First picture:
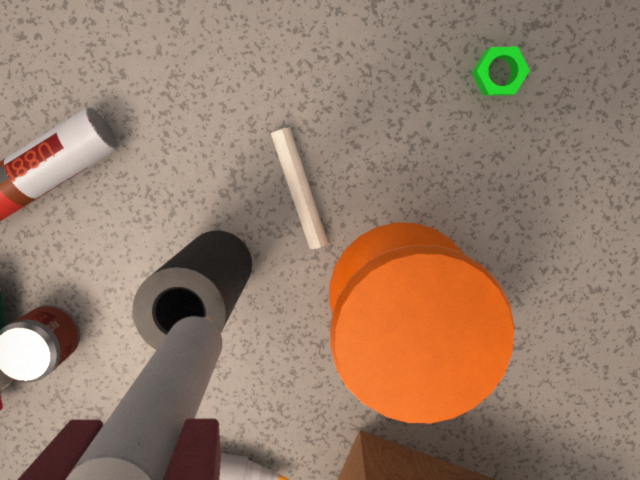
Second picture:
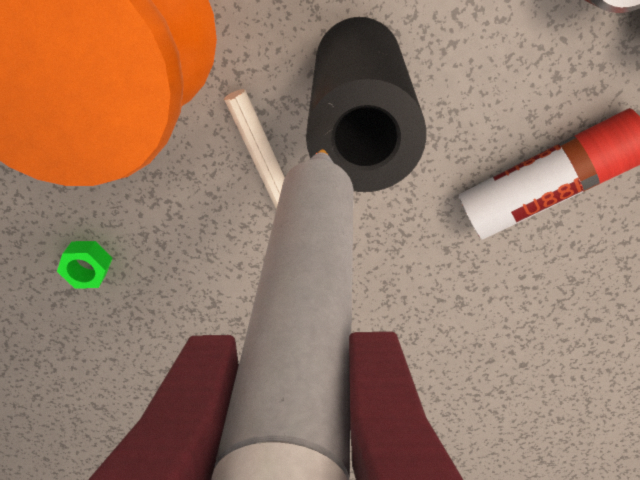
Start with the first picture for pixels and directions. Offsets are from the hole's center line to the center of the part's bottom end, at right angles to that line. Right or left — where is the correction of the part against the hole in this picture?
Left
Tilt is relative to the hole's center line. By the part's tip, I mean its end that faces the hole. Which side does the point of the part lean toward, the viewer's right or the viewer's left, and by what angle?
The viewer's left, 2°
